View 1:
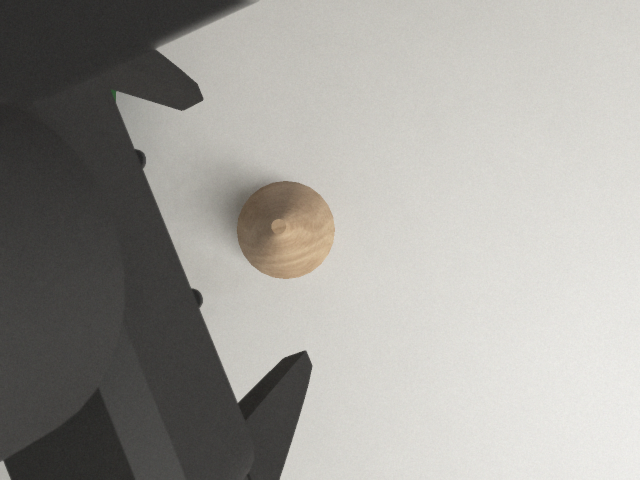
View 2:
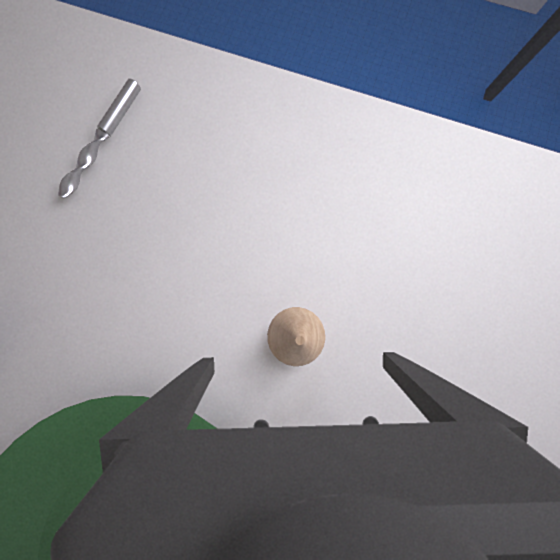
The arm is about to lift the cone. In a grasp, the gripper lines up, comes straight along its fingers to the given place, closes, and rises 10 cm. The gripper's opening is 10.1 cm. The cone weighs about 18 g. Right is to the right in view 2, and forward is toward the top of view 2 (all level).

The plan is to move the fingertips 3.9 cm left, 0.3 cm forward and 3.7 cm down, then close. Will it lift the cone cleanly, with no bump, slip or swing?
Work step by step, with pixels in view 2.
Open fingertips: (174, 352) and (310, 348)
Their height above the table: 2.5 cm
Way in: a finger hits the cone at (311, 344).
Answer: No.
